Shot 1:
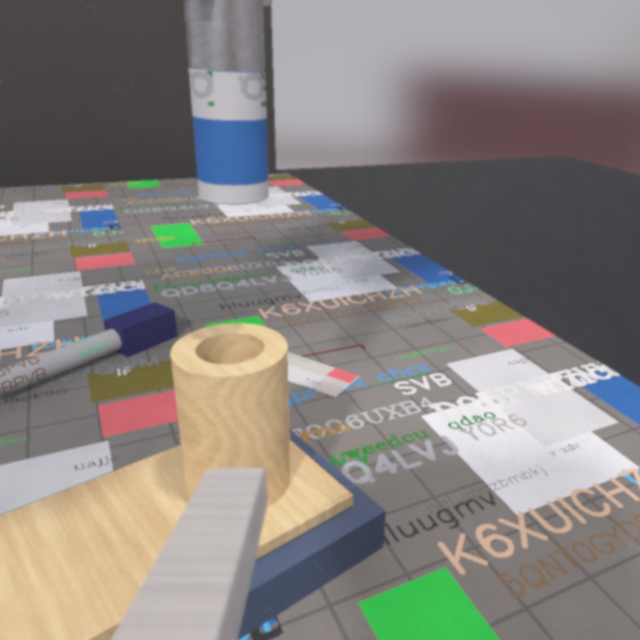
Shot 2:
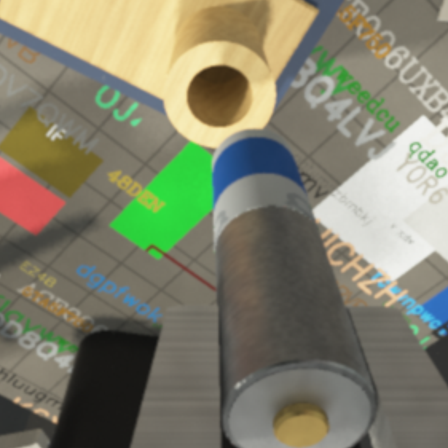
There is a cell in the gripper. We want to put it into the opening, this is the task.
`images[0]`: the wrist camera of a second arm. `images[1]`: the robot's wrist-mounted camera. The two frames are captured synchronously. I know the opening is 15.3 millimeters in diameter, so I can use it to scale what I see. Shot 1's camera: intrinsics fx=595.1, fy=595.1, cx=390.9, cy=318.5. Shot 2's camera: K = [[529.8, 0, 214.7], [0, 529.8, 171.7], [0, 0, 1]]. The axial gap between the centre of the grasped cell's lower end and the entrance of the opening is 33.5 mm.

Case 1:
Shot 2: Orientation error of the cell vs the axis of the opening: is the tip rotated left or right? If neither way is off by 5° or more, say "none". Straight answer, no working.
none
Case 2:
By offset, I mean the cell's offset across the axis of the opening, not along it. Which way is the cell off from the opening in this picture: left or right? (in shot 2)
right
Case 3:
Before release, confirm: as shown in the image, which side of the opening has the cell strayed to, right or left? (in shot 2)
Right
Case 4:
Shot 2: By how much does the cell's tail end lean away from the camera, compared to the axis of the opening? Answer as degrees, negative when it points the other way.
-0.1
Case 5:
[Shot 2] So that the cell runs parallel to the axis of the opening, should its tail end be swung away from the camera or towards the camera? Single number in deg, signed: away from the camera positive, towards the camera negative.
0.1
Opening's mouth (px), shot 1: (230, 347)
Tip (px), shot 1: (234, 197)
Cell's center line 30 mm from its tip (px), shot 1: (225, 41)
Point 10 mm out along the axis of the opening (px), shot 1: (227, 307)
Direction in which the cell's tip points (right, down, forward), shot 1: [-0.05, 0.91, 0.41]
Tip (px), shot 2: (252, 164)
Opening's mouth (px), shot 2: (219, 97)
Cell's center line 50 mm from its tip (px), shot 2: (299, 418)
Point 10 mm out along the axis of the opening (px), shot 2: (220, 113)
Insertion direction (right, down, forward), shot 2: [-0.01, -0.48, 0.88]
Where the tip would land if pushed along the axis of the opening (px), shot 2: (242, 97)
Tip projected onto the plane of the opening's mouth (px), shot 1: (243, 338)
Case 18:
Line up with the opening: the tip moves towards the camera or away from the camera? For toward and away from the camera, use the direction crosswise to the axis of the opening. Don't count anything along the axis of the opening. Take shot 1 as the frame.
Towards
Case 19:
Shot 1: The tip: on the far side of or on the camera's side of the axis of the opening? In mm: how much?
Far side, 4.3 mm
